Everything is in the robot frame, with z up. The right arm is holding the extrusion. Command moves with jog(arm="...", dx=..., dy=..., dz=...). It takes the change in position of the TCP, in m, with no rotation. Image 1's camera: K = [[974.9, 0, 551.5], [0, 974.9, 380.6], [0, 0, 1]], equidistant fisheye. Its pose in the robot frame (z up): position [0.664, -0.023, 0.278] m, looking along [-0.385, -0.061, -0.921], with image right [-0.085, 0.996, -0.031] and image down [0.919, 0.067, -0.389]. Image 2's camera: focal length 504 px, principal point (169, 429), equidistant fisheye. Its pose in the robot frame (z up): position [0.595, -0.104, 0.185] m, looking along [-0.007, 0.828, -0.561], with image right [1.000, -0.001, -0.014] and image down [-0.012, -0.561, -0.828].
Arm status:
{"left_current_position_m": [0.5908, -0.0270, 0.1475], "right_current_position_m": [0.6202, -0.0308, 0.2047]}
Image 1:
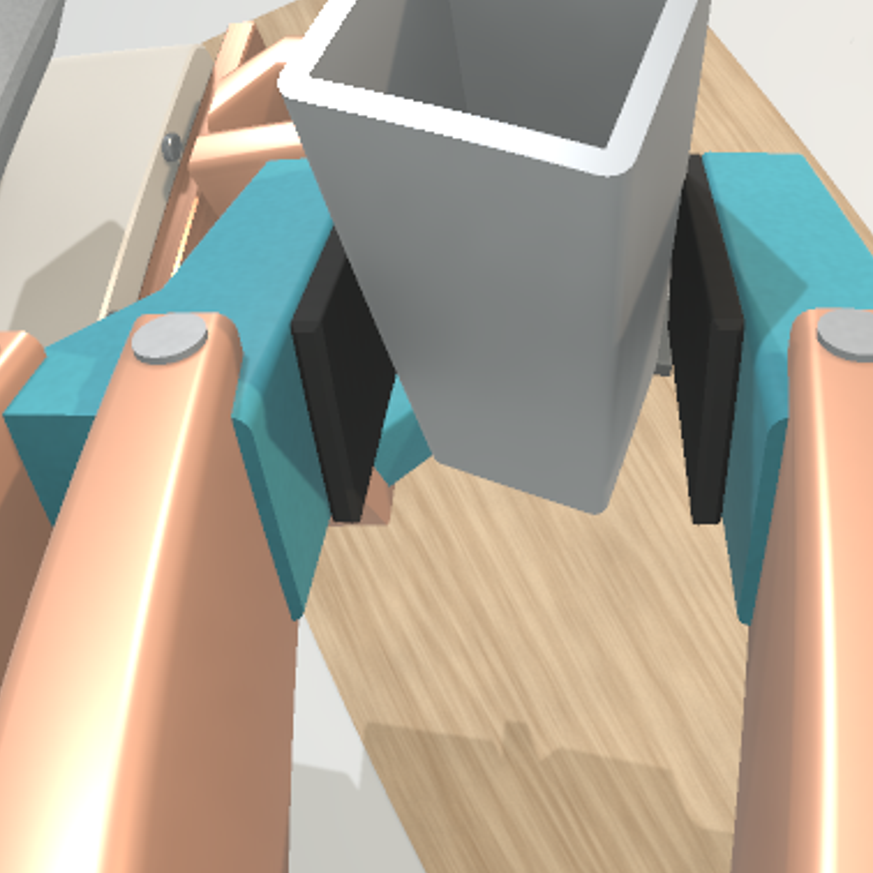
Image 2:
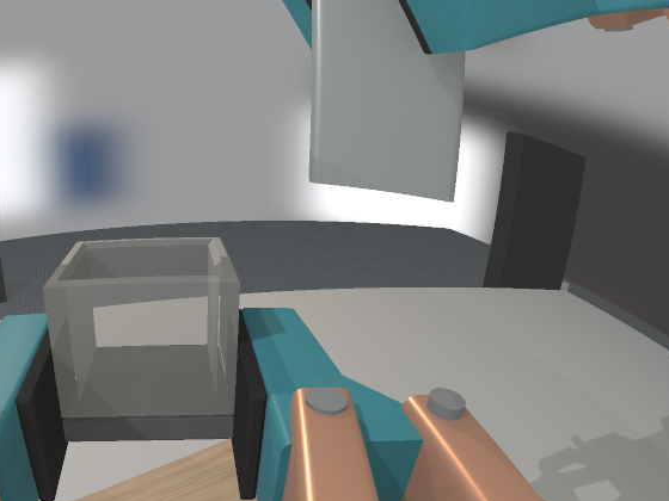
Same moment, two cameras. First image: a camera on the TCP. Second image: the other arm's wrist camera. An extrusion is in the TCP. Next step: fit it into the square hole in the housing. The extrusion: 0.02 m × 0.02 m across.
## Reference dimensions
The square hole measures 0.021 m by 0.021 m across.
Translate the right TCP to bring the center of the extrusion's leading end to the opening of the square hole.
jog(arm="right", dx=-0.0344, dy=0.0029, dz=-0.0131)
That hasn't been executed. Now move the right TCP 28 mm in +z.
jog(arm="right", dx=0.0000, dy=0.0000, dz=0.0280)
